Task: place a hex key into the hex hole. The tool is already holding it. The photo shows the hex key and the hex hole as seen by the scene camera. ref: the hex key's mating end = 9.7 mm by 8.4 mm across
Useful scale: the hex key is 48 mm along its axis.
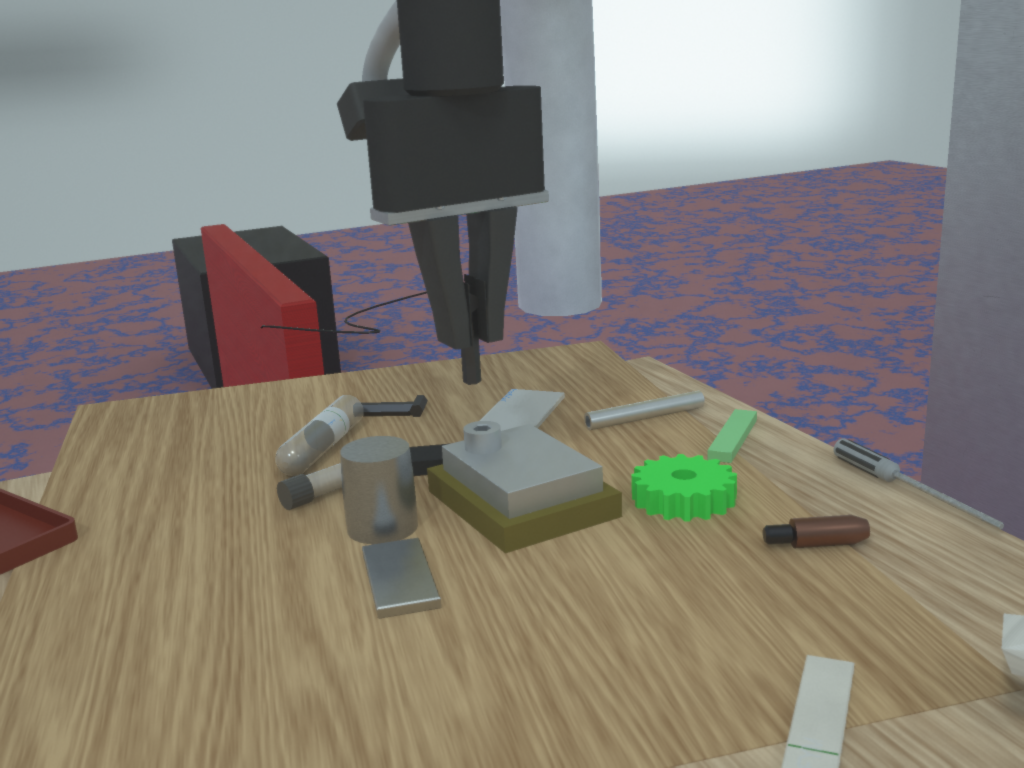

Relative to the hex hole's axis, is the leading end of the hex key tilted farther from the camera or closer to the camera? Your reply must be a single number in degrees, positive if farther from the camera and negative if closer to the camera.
0

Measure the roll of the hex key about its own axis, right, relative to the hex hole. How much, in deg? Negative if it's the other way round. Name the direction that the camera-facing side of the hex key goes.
1

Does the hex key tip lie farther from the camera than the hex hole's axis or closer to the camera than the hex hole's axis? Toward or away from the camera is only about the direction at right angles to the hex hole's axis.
closer

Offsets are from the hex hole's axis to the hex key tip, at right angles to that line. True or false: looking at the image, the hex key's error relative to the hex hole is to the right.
False

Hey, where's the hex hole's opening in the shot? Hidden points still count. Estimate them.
(481, 427)

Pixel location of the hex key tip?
(472, 382)

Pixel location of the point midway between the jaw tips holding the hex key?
(470, 340)

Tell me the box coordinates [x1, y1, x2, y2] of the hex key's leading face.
[464, 380, 479, 384]

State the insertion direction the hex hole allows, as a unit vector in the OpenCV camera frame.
[0.05, 0.94, 0.33]

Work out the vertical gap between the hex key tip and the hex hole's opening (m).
0.032

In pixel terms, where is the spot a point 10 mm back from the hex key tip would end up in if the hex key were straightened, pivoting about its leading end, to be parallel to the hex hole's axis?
(471, 364)

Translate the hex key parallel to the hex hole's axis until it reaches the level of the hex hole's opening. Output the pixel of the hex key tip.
(476, 440)
